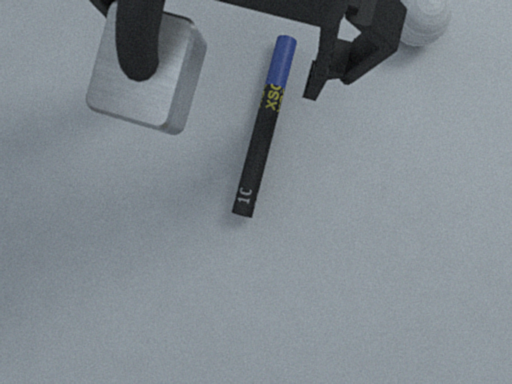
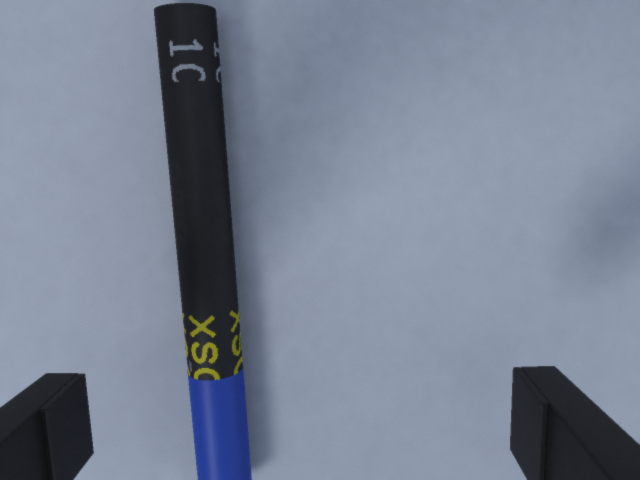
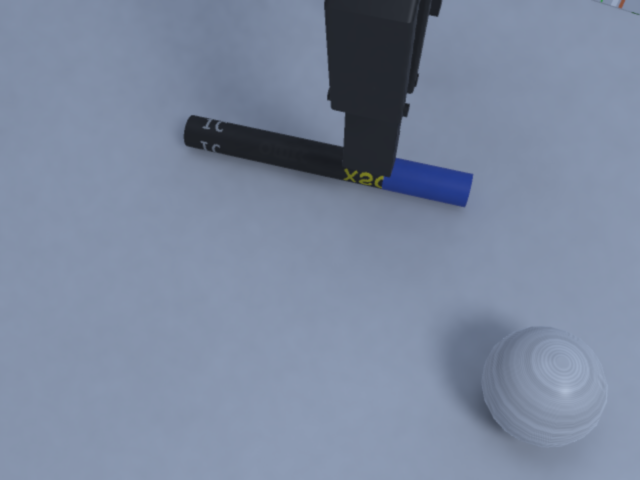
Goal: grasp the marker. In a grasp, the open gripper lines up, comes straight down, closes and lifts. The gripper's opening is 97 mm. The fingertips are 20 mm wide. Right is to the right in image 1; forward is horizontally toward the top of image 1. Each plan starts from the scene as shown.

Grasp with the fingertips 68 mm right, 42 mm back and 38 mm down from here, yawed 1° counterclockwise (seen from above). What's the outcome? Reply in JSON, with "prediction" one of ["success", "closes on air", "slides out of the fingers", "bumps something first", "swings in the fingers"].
{"prediction": "bumps something first"}

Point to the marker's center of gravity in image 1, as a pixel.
(265, 125)

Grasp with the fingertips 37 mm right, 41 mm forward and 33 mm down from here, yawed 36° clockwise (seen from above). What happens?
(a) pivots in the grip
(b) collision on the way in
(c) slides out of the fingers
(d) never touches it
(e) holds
c

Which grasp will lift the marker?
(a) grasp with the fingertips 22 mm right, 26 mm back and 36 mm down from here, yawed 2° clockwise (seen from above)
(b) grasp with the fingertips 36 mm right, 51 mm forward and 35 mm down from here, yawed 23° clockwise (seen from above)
(a)

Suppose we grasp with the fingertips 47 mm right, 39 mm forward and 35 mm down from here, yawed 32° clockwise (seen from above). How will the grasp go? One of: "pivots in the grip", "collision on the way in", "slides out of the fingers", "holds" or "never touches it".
slides out of the fingers

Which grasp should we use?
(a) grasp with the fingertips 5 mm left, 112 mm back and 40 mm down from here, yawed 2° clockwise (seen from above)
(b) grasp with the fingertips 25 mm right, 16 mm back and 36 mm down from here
(b)

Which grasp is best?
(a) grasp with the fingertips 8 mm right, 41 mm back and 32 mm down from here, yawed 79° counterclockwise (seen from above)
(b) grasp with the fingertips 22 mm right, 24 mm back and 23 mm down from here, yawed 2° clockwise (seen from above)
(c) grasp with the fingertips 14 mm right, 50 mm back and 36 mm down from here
(c)
